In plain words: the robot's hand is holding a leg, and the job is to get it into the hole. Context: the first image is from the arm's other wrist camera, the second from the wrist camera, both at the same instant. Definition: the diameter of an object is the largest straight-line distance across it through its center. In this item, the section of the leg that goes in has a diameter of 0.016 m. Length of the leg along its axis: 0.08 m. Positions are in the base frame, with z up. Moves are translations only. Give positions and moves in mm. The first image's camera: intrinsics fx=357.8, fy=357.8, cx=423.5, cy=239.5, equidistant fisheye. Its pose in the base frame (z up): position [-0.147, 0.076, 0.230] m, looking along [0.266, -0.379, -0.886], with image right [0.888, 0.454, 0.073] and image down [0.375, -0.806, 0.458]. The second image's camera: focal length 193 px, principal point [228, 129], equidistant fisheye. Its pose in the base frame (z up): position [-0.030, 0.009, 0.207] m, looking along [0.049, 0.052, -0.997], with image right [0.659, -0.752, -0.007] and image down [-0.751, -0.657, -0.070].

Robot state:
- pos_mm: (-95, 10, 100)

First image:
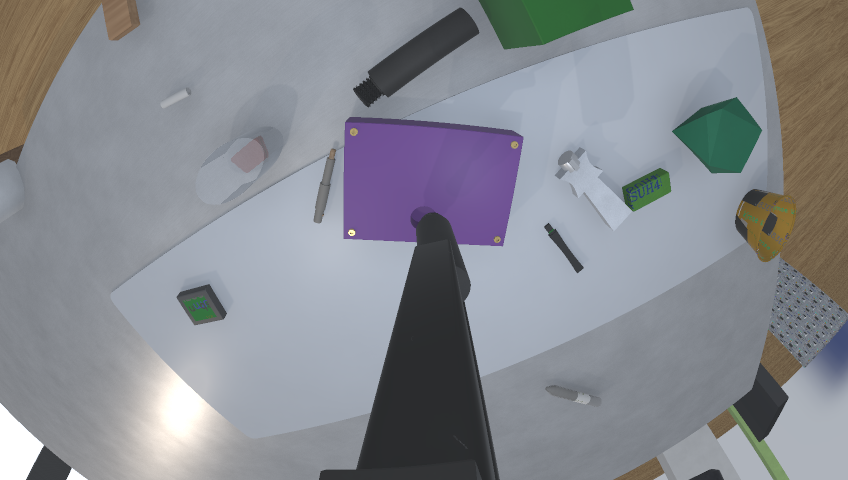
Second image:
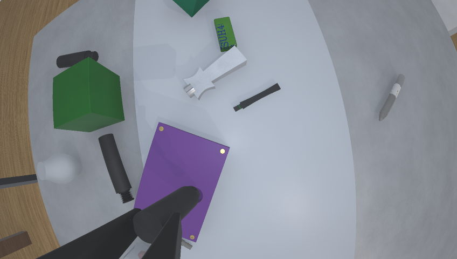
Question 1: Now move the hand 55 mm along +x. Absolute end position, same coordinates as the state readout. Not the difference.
(-40, 10, 100)
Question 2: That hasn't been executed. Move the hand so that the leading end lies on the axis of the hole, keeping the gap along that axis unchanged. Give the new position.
(-98, 7, 100)
